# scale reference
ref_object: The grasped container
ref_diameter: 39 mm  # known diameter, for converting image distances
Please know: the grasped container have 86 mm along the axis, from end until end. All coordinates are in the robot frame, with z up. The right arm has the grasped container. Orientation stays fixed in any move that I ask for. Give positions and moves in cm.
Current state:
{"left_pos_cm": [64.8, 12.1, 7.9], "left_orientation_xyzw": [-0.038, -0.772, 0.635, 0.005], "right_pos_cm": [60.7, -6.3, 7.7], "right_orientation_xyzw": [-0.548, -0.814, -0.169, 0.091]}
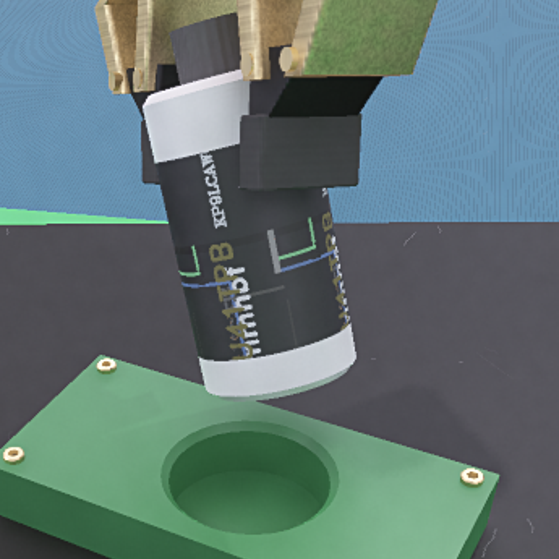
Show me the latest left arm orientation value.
[-0.038, -0.772, 0.635, 0.005]
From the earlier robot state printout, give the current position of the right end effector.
[60.7, -6.3, 7.7]
